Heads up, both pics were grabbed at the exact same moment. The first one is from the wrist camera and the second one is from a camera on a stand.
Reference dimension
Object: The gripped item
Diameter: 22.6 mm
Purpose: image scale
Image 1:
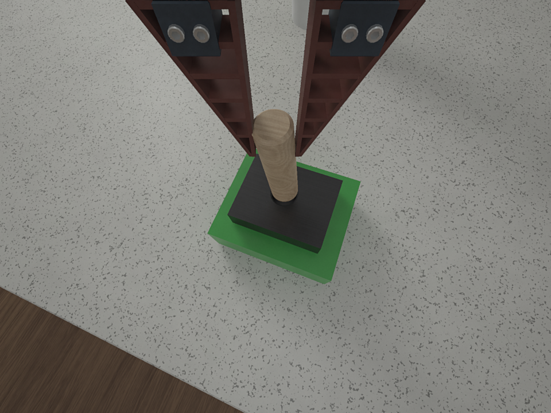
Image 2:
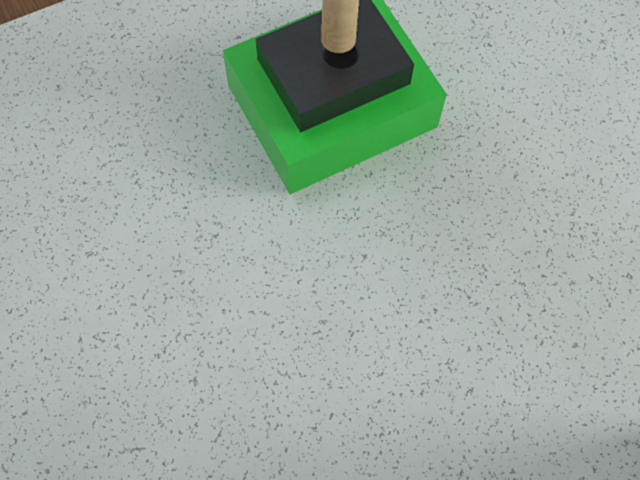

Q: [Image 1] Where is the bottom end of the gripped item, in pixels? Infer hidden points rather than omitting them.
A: x=284, y=190
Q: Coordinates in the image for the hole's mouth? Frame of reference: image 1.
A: x=284, y=193
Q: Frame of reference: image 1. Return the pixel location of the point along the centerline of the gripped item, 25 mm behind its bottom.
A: x=282, y=178
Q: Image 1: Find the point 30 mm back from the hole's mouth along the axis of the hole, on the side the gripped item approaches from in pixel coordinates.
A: x=284, y=177
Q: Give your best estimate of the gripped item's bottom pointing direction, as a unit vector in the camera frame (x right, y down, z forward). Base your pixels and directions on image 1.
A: [0.11, 0.30, 0.95]
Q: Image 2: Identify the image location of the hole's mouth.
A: x=340, y=53
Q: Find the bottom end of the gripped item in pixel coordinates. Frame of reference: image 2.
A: x=338, y=41
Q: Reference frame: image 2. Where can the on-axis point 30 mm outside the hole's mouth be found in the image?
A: x=342, y=24
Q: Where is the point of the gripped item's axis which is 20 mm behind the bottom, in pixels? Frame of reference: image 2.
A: x=339, y=19
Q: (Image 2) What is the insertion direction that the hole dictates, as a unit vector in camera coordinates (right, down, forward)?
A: [-0.01, 0.38, 0.92]
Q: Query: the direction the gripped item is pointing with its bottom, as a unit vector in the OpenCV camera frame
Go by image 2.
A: [-0.01, 0.46, 0.89]
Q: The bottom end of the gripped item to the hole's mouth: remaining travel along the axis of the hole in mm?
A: 11.1 mm
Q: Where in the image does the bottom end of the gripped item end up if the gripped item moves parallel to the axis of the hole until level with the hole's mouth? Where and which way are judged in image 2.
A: x=337, y=51
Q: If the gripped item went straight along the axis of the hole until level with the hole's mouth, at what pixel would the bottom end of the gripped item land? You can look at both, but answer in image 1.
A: x=284, y=195
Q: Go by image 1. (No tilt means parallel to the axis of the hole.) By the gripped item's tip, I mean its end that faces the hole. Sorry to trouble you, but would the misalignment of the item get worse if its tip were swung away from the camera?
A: Yes
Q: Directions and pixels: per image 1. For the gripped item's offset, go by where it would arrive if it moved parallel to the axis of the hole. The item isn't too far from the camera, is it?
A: No, it isn't.
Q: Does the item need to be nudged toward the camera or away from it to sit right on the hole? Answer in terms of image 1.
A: Away from it
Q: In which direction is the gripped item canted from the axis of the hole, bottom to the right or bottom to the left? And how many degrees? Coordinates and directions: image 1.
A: 4.1° right
